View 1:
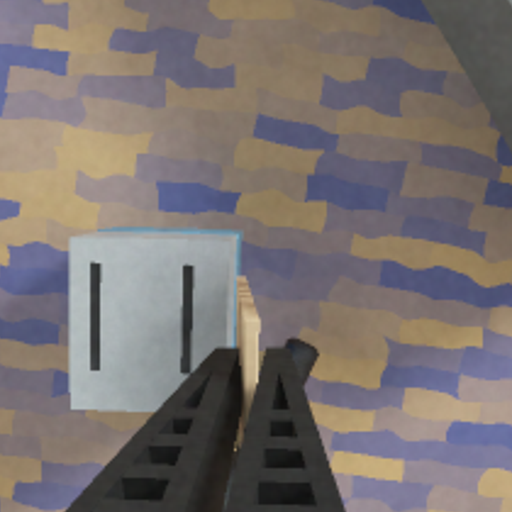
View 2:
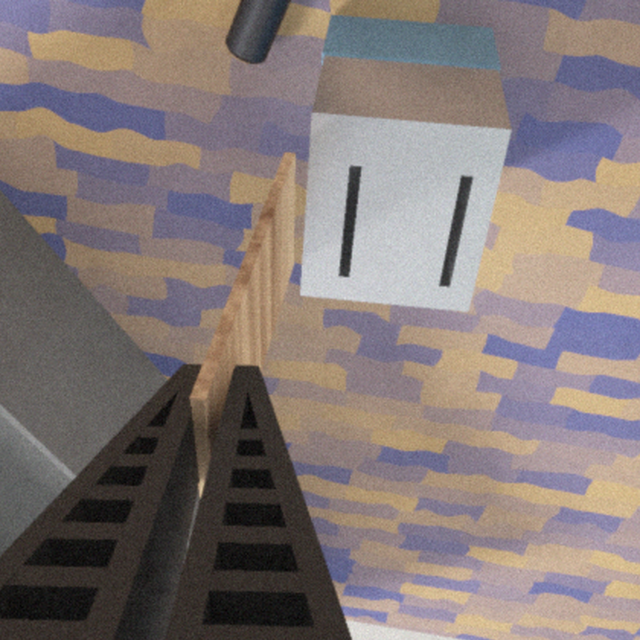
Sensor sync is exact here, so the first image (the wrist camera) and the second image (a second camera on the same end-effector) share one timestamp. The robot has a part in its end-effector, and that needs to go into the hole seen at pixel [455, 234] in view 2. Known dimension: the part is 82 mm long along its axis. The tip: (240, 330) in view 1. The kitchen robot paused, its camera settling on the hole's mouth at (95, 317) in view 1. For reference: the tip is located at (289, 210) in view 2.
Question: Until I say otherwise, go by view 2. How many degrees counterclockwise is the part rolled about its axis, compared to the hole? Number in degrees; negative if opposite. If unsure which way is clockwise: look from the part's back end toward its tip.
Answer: 2
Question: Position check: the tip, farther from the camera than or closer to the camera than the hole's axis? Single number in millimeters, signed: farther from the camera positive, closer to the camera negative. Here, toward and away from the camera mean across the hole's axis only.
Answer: -4.3
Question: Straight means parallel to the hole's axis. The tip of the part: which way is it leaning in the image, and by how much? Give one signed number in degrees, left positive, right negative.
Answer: -4°
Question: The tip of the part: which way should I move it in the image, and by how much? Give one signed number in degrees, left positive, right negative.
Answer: 4°
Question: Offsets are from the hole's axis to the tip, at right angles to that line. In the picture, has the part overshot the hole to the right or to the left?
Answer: It has overshot to the left.
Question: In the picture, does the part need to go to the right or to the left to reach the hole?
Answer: It needs to go to the right.
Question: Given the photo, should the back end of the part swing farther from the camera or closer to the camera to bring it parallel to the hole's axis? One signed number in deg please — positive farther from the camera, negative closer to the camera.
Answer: -1
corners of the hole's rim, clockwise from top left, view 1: (90, 262), (100, 262), (100, 370), (90, 370)
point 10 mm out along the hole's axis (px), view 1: (86, 322)
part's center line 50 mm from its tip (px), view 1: (245, 368)
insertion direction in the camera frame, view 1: [-0.05, -0.26, 0.96]
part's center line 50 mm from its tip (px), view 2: (245, 342)
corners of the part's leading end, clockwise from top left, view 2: (284, 151), (295, 152), (293, 264), (284, 263)
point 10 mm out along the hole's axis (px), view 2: (457, 257)
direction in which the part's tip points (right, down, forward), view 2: [0.17, -0.69, 0.71]
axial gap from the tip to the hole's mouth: 0.4 mm
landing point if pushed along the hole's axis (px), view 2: (289, 210)
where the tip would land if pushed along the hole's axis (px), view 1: (240, 330)
